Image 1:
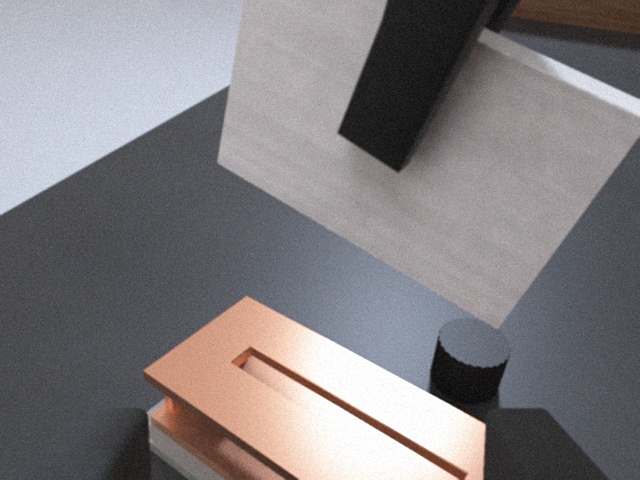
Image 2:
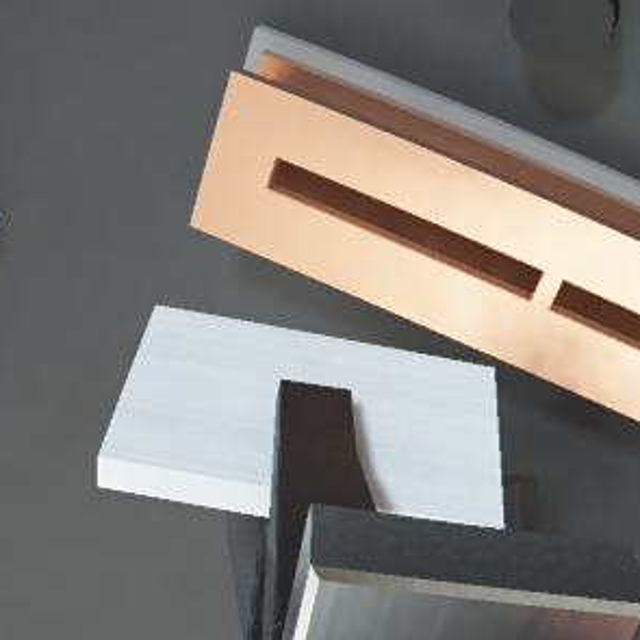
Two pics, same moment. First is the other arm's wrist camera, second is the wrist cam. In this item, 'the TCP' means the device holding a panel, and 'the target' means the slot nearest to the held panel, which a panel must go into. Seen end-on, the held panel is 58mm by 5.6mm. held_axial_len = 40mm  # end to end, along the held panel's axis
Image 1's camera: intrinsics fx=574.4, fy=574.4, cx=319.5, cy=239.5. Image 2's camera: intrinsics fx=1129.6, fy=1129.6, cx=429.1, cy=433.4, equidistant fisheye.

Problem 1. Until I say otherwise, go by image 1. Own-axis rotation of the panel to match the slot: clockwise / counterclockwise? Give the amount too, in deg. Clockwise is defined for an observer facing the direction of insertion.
clockwise, 6°
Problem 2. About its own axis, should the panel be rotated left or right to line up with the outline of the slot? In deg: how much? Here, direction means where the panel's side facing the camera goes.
left, 6°
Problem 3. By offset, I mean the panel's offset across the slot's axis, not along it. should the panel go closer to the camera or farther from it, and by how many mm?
farther from the camera, 2.0 mm
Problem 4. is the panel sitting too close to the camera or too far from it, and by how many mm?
too close to the camera, 2.0 mm
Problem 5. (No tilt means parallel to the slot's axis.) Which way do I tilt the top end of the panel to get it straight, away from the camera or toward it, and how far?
Away from the camera, 8 degrees
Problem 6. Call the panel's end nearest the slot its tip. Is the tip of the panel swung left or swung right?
It's swung left.
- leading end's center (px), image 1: (354, 233)
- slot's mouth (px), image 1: (339, 412)
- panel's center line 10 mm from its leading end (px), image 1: (372, 190)
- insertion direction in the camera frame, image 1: [-0.06, 0.84, 0.55]
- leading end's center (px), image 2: (323, 348)
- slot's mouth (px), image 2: (403, 228)
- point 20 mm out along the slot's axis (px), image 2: (376, 266)
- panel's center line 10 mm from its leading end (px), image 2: (317, 383)
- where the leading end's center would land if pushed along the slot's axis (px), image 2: (399, 237)
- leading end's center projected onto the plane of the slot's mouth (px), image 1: (333, 419)
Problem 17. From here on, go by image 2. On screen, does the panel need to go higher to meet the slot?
Yes
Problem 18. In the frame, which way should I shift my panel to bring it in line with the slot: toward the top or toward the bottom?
top
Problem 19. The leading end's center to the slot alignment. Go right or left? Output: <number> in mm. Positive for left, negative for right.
-0.8
